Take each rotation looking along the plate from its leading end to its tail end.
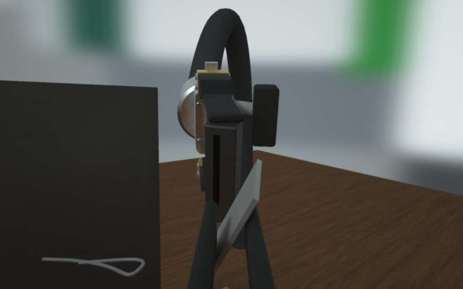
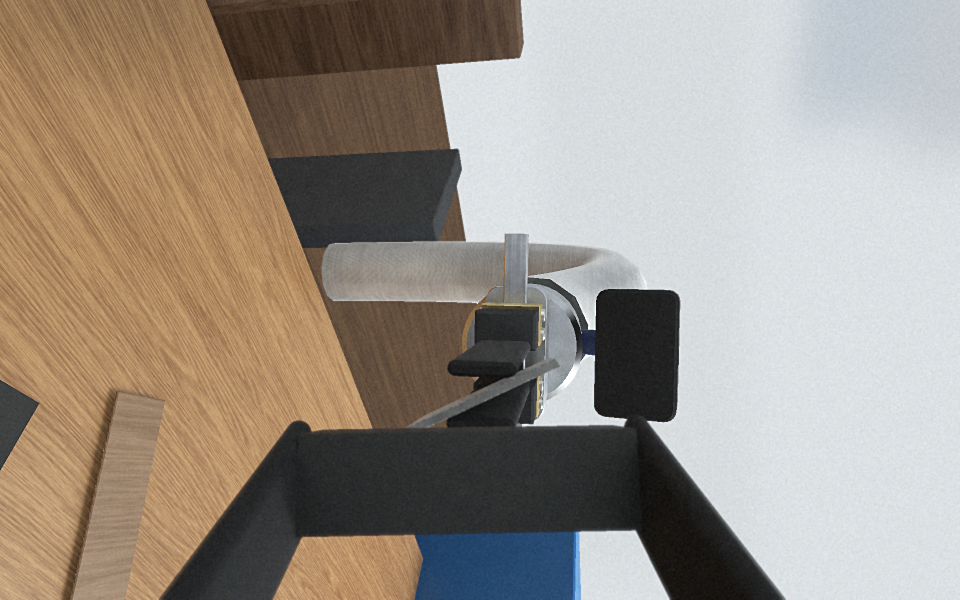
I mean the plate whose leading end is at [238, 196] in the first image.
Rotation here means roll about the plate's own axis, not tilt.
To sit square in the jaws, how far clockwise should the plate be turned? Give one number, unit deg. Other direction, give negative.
26.5
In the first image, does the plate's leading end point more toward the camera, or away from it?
Away
